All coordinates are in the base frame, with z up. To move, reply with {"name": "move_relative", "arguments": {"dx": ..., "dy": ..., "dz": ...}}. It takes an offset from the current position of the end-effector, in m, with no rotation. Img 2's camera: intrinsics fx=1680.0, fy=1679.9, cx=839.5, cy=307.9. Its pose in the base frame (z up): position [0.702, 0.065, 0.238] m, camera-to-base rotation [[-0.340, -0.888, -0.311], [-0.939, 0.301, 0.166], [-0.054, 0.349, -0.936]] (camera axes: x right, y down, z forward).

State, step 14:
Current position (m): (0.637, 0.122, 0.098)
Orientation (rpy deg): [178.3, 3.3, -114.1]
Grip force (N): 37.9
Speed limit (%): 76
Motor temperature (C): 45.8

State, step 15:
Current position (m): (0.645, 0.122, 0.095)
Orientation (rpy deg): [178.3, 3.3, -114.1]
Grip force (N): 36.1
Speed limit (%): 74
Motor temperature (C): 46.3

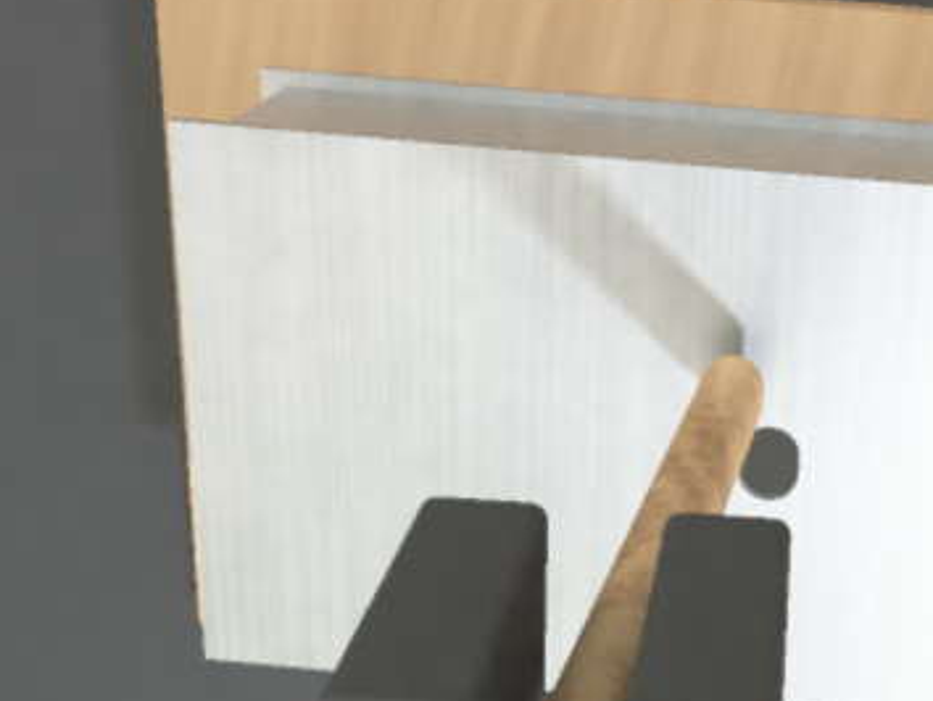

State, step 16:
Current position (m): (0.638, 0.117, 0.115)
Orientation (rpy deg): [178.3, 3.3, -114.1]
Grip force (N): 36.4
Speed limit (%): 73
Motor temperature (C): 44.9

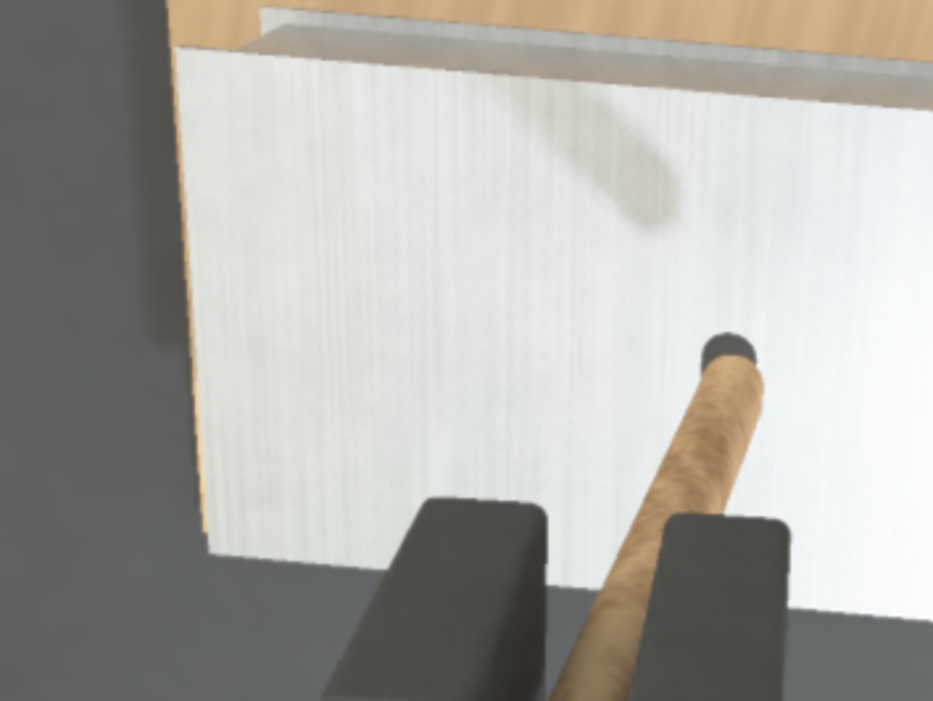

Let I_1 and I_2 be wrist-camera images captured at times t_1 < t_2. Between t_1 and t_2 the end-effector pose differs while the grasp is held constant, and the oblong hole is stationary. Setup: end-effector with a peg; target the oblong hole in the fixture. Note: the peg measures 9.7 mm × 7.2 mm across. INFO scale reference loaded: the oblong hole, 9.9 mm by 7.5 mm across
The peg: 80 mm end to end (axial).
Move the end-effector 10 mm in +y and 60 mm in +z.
{"name": "move_relative", "arguments": {"dx": 0.000, "dy": 0.010, "dz": 0.060}}
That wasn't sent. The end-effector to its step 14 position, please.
{"name": "move_relative", "arguments": {"dx": -0.001, "dy": 0.005, "dz": -0.017}}
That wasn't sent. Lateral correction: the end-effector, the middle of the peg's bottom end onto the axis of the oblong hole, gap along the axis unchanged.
{"name": "move_relative", "arguments": {"dx": -0.006, "dy": 0.006, "dz": 0.000}}
